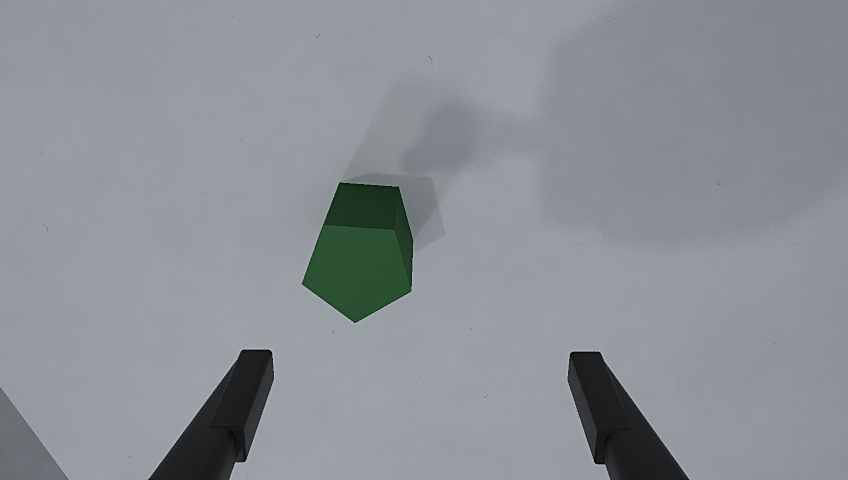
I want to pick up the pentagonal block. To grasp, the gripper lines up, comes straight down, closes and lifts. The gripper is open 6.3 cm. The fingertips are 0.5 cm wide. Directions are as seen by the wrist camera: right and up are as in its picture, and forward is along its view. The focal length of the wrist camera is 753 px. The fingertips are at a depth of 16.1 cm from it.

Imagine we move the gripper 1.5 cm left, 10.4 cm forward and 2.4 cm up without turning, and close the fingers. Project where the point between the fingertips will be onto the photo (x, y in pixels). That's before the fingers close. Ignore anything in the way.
(380, 249)

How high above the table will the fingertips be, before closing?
1.6 cm

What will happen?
It's held firmly, and lifts cleanly.
